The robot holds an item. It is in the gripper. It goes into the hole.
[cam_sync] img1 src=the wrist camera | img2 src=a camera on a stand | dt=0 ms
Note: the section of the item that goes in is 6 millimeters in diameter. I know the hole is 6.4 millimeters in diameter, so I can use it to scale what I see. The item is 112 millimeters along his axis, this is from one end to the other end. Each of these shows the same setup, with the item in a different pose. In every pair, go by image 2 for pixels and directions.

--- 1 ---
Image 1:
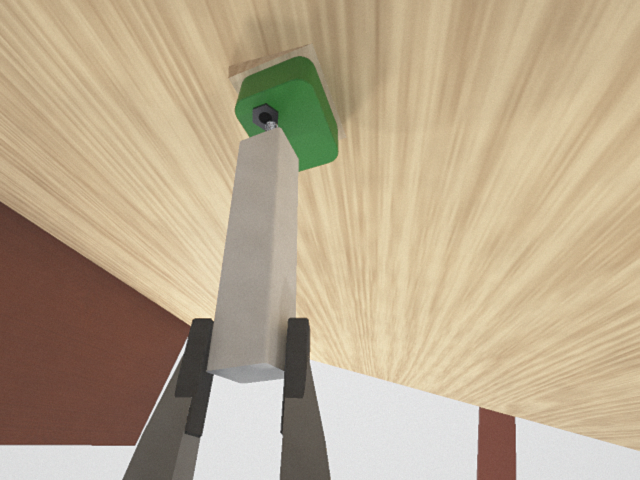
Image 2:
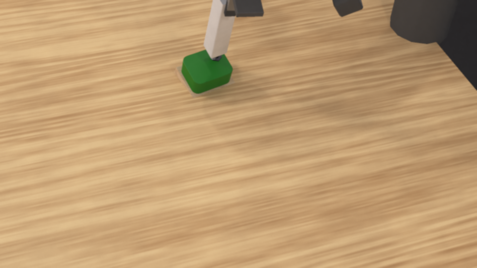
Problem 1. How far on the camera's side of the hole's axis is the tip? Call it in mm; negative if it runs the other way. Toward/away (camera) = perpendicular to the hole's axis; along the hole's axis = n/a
+3.7

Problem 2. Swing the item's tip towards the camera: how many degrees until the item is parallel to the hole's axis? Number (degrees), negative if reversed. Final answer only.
+2.8
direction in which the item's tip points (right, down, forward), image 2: [-0.16, 0.43, 0.89]

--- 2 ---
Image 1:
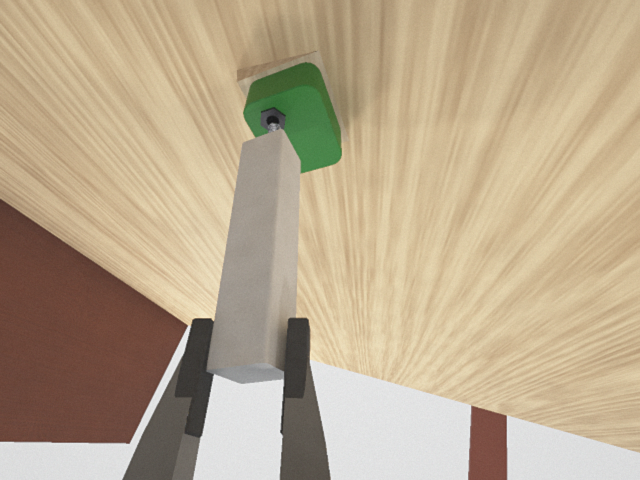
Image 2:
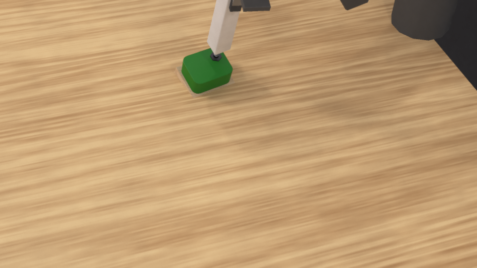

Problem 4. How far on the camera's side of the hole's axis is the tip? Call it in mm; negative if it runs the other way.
+1.3

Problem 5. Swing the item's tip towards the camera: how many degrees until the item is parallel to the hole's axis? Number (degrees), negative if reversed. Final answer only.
+2.0
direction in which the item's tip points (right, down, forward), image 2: [-0.17, 0.44, 0.88]

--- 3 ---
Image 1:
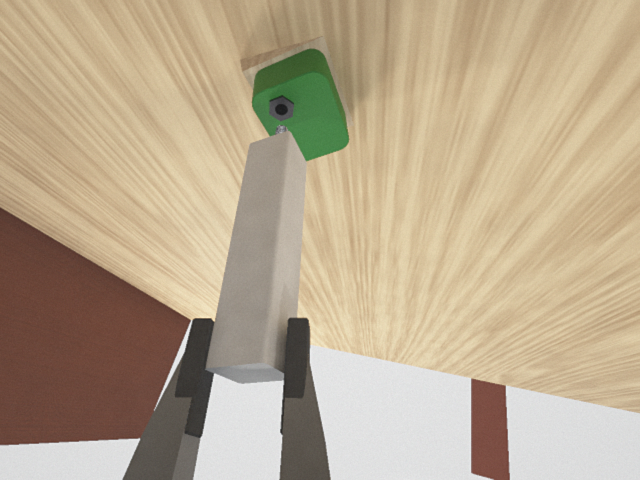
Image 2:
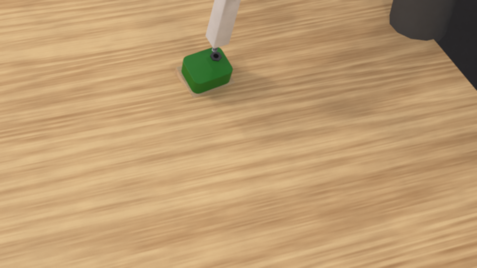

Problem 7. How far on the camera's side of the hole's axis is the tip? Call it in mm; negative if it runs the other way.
+1.1

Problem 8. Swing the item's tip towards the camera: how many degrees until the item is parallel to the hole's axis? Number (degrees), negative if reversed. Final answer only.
-3.9
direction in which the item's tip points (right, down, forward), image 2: [-0.20, 0.53, 0.83]

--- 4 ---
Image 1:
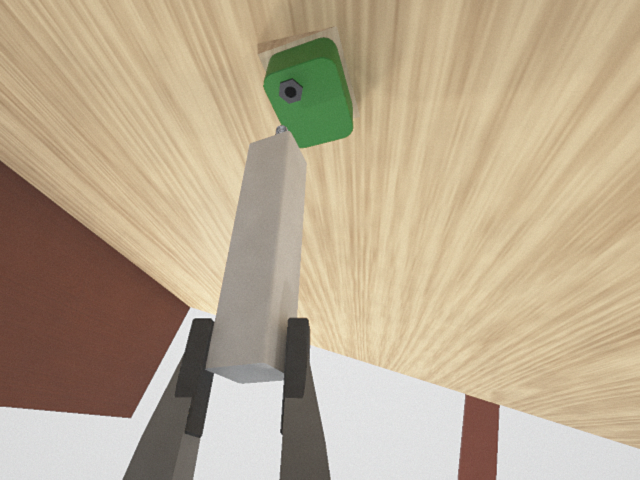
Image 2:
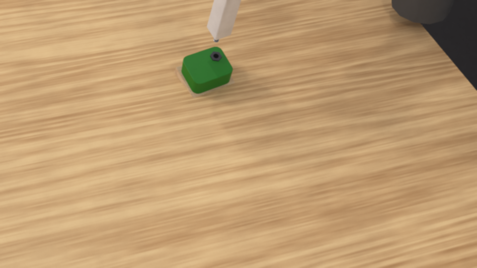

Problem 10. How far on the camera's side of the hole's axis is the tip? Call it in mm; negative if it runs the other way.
-0.6

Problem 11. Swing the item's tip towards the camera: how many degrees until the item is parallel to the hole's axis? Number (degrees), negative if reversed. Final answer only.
+1.4
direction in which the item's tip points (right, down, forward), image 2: [-0.20, 0.45, 0.87]
